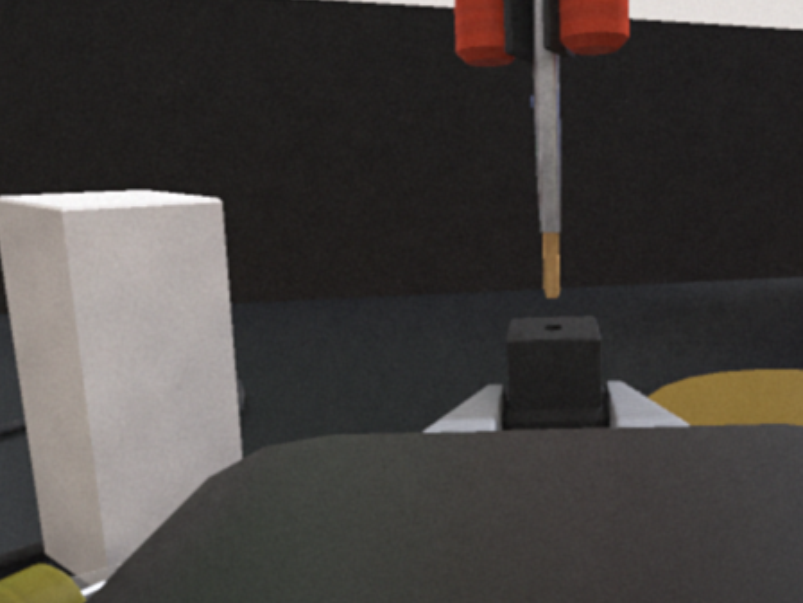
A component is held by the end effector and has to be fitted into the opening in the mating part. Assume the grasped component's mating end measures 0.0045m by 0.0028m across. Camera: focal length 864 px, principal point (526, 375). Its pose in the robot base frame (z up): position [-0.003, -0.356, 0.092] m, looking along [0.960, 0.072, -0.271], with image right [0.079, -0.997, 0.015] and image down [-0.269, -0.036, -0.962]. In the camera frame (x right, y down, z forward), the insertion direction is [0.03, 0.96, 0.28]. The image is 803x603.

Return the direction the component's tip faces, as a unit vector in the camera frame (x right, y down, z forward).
[0.03, 0.98, 0.18]
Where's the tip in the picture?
(552, 297)
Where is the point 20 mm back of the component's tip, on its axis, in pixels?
(549, 185)
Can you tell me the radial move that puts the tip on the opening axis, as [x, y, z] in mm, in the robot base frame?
[0.2, 0.0, 0.0]
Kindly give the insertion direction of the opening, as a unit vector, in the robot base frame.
[0.01, -0.05, -1.00]
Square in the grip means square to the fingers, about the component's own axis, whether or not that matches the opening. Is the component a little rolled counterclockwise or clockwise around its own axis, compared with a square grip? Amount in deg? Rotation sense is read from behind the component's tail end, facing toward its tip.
Unclear from this view: probably between 12 deg counterclockwise and 47 deg counterclockwise. I'd look again from closer, or from another side.
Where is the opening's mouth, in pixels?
(553, 327)
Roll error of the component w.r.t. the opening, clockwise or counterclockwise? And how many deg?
Unclear from this view: somewhere between 7 deg clockwise and 28 deg counterclockwise. A closer look or another angle would help.
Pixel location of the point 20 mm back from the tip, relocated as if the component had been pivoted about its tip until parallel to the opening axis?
(549, 185)
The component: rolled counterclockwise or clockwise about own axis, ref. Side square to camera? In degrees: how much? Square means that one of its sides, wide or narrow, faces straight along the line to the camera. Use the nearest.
Hard to tell from this view: somewhere between 29 deg clockwise and 5 deg counterclockwise. I'd look again from closer, or from another side.
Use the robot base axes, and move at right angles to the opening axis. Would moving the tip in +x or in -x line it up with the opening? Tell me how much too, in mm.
0.2 mm +x
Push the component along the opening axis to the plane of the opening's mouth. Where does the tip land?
(553, 327)
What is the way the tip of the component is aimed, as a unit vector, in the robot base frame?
[-0.09, -0.06, -0.99]
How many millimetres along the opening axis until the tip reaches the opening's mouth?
5.7 mm
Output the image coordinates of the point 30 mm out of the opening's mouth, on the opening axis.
(548, 160)
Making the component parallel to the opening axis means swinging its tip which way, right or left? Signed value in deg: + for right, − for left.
0
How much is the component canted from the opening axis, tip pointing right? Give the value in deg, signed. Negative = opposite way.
0
